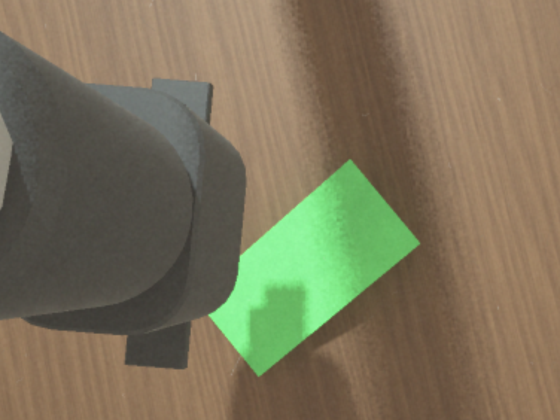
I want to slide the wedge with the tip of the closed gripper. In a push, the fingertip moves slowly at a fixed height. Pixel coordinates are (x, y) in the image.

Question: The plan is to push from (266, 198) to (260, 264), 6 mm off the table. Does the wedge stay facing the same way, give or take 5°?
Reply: No
